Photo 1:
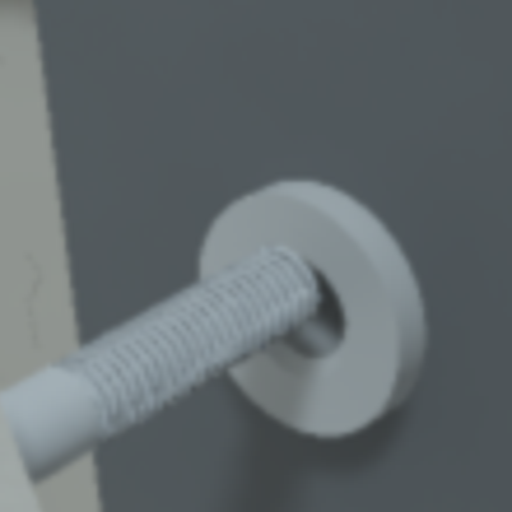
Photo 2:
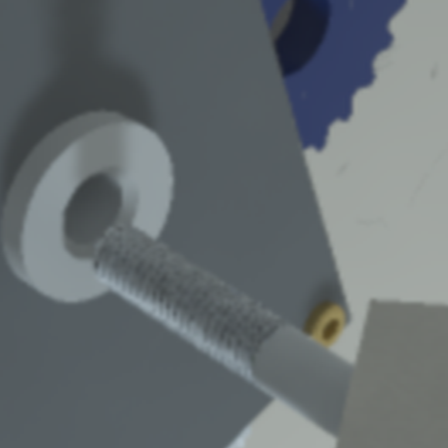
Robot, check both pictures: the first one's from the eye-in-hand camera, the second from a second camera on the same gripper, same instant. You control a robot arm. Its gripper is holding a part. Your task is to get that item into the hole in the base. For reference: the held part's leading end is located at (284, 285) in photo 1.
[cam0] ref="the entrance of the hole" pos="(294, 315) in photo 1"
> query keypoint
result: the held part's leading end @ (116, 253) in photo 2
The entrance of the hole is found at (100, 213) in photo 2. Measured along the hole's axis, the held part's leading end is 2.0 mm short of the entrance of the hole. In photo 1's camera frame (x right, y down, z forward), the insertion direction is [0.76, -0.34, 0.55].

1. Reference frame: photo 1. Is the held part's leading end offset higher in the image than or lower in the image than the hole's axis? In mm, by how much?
Higher, 2.2 mm

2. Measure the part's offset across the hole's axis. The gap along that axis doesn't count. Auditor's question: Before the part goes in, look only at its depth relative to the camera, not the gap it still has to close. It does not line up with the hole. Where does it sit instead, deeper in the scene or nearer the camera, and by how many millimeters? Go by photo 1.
Nearer the camera, 2.6 mm

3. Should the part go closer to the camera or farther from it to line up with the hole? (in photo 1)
Farther

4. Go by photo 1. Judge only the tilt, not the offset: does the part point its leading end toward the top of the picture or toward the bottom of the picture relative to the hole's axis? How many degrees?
Up, 3°

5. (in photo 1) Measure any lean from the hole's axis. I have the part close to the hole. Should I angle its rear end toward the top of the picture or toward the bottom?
Top
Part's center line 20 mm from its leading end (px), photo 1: (78, 404)
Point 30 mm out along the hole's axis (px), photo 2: (348, 362)
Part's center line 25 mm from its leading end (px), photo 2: (309, 378)
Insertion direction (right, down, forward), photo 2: [-0.76, -0.43, 0.49]
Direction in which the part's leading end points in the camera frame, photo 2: [-0.73, -0.43, 0.53]
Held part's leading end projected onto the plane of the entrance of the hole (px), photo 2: (102, 244)
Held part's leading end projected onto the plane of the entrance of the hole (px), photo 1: (303, 275)

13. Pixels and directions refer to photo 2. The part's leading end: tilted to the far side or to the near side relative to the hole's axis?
Far side

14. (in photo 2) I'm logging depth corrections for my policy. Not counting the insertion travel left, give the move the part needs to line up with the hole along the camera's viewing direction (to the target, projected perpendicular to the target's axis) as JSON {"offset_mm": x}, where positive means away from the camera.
{"offset_mm": -2.4}

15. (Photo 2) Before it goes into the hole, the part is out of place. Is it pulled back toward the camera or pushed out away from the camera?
Pushed out
